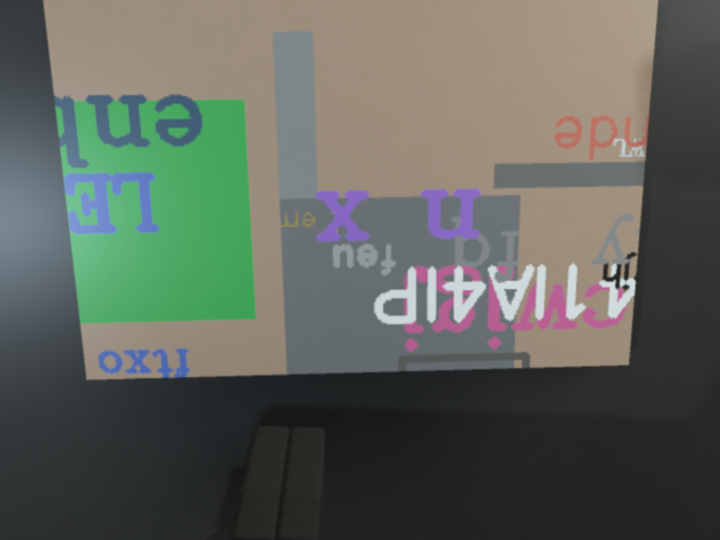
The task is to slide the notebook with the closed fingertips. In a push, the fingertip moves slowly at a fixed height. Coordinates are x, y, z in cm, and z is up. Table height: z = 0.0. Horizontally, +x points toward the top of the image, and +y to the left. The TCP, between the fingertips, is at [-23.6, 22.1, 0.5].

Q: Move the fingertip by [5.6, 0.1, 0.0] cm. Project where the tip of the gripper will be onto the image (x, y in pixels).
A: [282, 228]

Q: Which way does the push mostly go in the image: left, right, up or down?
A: up

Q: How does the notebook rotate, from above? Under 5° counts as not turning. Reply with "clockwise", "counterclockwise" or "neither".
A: clockwise
